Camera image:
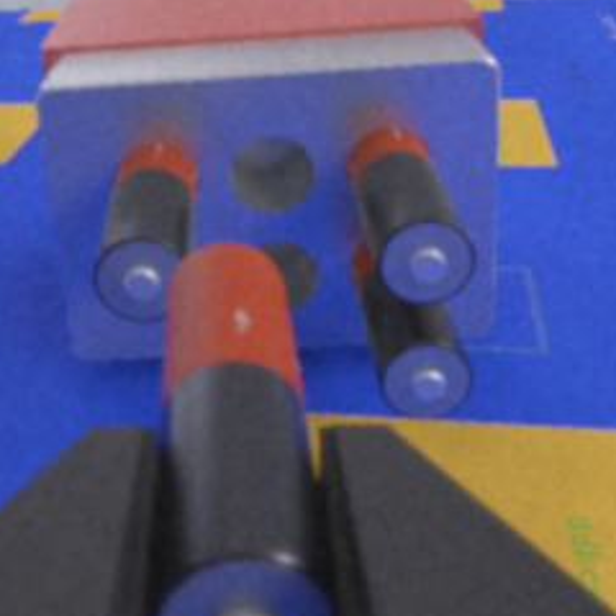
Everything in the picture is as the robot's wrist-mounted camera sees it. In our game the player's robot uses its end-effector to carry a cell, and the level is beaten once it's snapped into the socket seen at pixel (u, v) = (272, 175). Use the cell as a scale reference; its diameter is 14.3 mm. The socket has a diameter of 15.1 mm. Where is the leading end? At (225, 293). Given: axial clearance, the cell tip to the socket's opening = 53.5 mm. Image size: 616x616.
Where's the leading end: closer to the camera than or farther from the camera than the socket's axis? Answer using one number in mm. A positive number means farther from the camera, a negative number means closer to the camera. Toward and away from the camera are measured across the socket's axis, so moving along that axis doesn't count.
-9.1
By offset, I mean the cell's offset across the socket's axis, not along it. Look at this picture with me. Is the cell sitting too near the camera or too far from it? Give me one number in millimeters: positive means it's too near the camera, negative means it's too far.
+9.1 mm
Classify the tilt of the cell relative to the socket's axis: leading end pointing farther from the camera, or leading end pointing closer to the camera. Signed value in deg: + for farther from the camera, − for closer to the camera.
2
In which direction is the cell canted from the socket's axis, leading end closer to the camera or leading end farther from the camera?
farther
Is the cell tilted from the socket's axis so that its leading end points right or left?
left
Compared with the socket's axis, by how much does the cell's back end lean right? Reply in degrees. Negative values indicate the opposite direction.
2
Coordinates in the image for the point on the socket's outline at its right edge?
(314, 172)
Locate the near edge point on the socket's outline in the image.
(270, 135)
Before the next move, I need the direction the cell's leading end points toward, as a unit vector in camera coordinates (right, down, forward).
[-0.02, -0.32, 0.95]
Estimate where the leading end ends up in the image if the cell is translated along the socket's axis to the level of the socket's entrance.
(224, 130)
